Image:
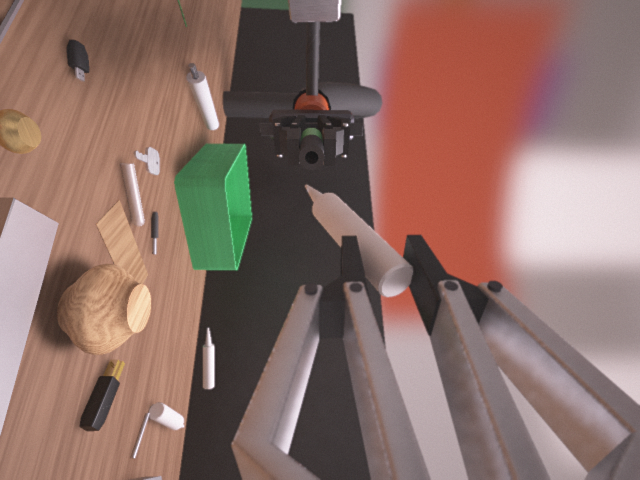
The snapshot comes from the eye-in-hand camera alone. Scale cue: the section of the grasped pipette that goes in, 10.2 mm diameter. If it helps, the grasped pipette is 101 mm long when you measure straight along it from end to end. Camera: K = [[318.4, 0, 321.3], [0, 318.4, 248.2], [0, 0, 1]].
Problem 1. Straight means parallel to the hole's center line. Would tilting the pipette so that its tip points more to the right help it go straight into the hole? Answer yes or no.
yes
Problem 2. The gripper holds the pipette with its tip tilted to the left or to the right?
The tip is tilted to the left.
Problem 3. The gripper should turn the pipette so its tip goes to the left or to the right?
So the tip goes to the right.
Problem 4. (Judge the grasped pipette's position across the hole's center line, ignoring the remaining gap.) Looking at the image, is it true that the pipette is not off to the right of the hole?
Yes
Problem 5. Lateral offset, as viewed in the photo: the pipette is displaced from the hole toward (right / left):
Left
